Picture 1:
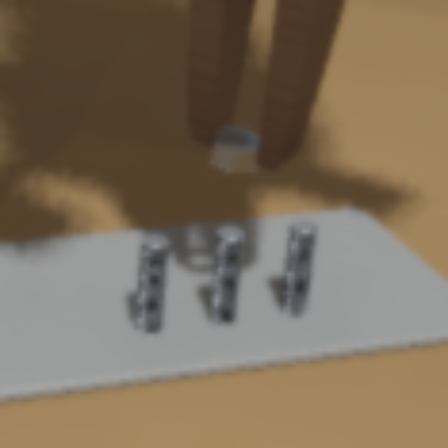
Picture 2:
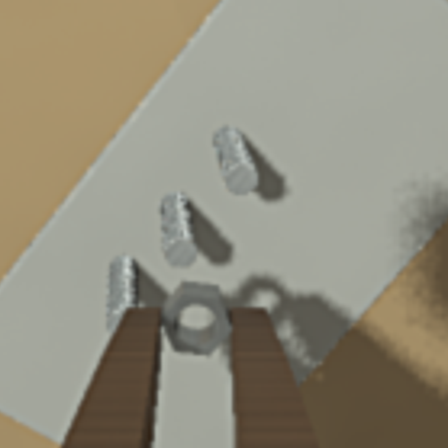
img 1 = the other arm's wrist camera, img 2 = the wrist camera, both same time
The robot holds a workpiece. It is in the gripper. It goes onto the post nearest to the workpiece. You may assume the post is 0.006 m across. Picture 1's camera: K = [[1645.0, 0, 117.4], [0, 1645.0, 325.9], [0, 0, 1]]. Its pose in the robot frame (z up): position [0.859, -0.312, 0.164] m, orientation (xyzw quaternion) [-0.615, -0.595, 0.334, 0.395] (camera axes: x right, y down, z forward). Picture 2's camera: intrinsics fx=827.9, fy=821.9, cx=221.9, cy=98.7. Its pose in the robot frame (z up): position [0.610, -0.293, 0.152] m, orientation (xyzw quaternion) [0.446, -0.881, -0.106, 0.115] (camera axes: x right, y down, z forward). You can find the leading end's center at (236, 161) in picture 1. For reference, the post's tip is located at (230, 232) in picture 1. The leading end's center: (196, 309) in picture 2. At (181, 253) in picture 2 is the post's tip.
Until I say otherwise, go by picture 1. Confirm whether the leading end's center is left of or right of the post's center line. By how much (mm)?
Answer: 0.3 mm left
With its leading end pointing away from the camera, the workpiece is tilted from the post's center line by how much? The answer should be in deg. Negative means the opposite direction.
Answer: 6
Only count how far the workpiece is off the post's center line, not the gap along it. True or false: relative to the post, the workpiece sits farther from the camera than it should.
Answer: True
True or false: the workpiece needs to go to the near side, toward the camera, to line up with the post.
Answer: True
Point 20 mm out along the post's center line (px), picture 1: (239, 141)
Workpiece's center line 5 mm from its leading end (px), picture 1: (239, 140)
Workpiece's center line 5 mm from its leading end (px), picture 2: (196, 325)
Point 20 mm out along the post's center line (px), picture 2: (189, 315)
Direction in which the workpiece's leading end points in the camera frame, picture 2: [-0.01, -0.22, 0.98]
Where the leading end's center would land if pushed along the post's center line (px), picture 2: (189, 265)
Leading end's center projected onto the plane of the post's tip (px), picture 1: (229, 226)
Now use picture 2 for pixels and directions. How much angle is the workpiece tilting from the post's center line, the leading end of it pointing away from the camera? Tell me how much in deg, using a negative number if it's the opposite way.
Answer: 5
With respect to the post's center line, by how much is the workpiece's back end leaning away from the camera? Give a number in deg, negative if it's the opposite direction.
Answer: -5
